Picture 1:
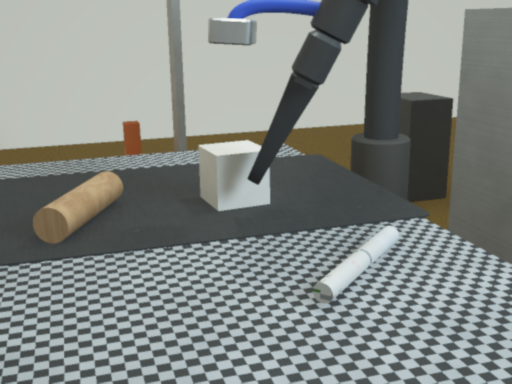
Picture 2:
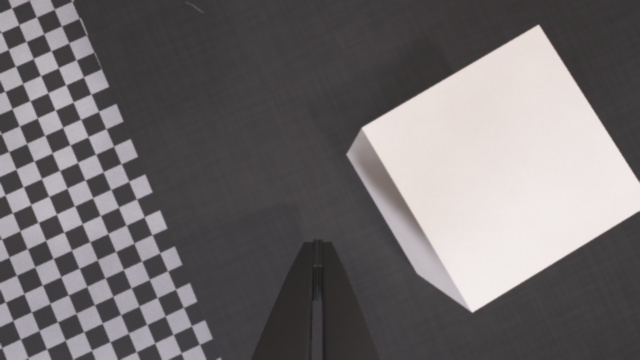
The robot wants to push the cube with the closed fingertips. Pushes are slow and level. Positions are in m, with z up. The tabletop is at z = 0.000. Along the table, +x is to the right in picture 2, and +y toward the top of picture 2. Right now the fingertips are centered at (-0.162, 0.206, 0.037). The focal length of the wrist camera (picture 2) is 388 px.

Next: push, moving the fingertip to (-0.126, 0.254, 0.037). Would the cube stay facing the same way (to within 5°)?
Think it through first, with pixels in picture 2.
The push goes from (317, 256) to (419, 117).
In picture 2, it goes mostly up.
The center of mass is at (466, 173). Projected to the push's height, it's at (473, 172).
The push's line passes left of the center of mass.
Pushing up, left of the center of mass, turns it clockwise.
Answer: No
